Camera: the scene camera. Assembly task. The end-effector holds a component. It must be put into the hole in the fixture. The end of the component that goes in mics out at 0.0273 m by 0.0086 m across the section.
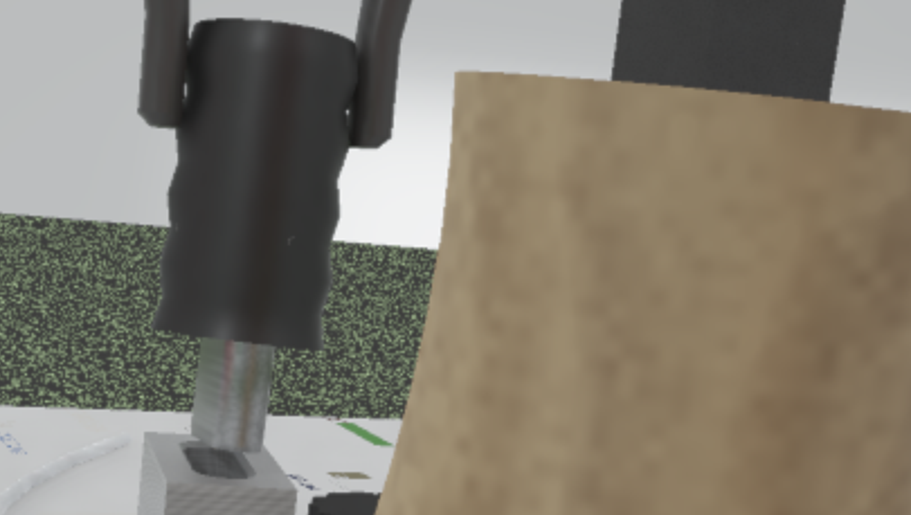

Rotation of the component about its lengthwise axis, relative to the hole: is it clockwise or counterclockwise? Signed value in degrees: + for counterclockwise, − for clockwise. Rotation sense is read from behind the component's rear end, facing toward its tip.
3
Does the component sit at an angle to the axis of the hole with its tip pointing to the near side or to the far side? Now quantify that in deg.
6 degrees to the near side
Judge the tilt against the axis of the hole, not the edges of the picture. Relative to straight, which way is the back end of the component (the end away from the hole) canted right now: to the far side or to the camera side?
Far side
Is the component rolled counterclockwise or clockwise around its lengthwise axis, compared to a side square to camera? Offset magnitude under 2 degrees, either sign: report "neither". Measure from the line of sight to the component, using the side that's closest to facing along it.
Counterclockwise
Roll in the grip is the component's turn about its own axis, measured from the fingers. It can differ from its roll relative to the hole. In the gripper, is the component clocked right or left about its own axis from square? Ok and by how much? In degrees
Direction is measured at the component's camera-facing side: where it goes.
0 degrees
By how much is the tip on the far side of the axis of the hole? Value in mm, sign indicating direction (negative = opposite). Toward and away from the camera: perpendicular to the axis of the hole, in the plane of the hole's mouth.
-2
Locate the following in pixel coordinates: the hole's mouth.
[216, 458]
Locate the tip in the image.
[224, 443]
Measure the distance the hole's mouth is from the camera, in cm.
29.6 cm
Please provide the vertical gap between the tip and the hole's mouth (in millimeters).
3
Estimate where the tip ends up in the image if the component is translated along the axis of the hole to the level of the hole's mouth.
[222, 461]
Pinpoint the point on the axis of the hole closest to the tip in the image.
[218, 440]
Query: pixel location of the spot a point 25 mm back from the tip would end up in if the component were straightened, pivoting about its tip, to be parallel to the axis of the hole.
[238, 297]
